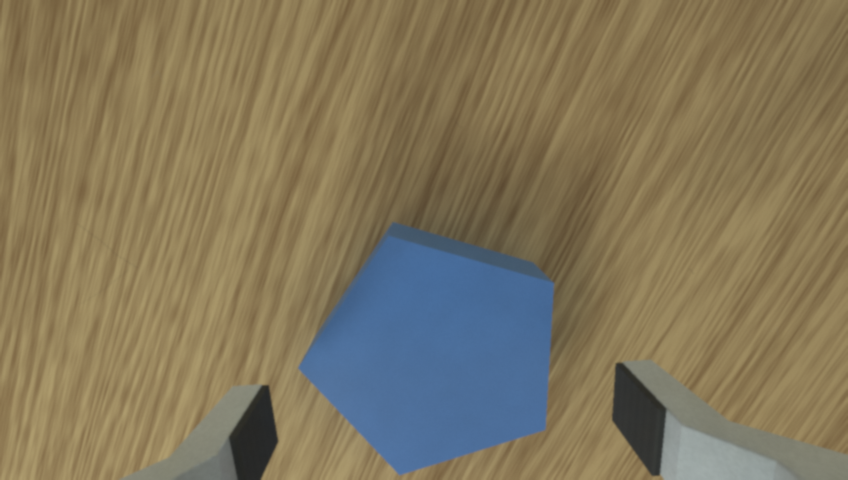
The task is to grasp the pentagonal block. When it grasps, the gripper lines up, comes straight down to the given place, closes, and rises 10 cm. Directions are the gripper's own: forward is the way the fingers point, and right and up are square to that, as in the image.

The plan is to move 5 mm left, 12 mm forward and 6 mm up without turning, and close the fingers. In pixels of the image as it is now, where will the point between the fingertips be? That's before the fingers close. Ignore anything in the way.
(422, 356)

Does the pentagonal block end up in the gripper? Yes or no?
No

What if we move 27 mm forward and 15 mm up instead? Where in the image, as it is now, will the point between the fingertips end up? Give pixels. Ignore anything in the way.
(435, 305)

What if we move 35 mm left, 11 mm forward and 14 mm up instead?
(310, 339)
